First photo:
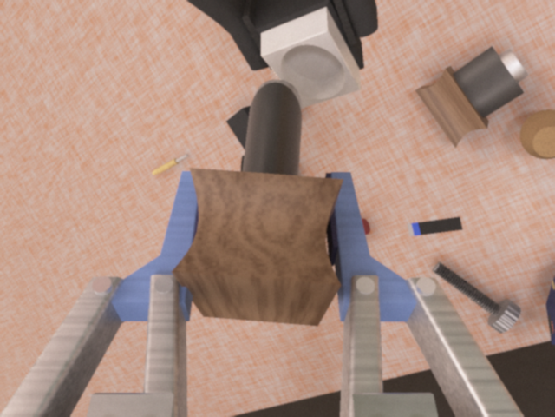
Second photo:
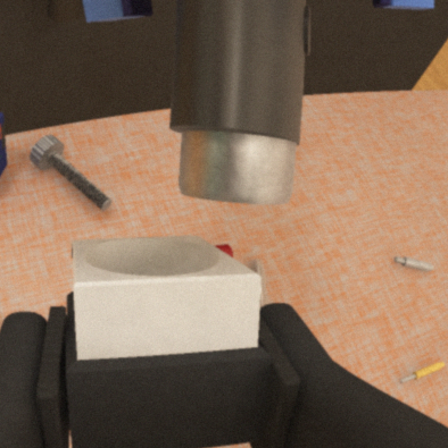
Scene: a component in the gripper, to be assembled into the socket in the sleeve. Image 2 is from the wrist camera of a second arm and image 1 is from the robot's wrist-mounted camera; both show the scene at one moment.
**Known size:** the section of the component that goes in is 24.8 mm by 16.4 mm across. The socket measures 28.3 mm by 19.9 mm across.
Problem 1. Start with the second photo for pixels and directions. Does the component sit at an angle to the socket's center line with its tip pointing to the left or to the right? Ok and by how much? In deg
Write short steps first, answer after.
Tip at (235, 196)
20 mm back along its center line: (244, 62)
If it were straight, that would be at (233, 61)
The difference has a component of 11.1 px to the right
At about 6.81 px/mm, that's 11.1 / 6.81 = 1.6 mm
Its tail end leans asin(1.6 / 20) = 5° that way, so its tip points to the left
So: 5 degrees left
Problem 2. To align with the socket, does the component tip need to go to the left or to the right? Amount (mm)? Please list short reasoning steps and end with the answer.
Tip at (235, 196), socket at (150, 253)
Gap along the axis ≈ 8.5 mm
Pushed straight in, it lands at (235, 252)
Its miss has a component of 85.3 px to the right
Scale that way ≈ 6.71 px/mm
Offset = 85.3 / 6.71 = 12.7 mm
So: 12.7 mm left
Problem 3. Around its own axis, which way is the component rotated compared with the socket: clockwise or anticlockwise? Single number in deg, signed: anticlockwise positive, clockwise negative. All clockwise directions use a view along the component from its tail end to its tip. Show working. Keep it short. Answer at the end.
Across its tip, its midline runs from (185, 191) to (288, 202)
Matched to the socket, that would run from (184, 192) to (283, 200)
So it's rolled about 28° clockwise
So: -28
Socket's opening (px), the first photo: (313, 73)
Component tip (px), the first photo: (277, 102)
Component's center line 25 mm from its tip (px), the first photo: (271, 167)
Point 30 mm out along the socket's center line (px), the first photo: (316, 150)
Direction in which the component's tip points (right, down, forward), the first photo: [0.08, -0.91, 0.40]
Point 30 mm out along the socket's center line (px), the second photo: (145, 51)
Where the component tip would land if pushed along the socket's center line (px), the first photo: (277, 81)
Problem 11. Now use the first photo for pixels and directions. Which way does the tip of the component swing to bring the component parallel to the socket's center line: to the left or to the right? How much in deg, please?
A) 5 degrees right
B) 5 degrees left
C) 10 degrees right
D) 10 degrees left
B
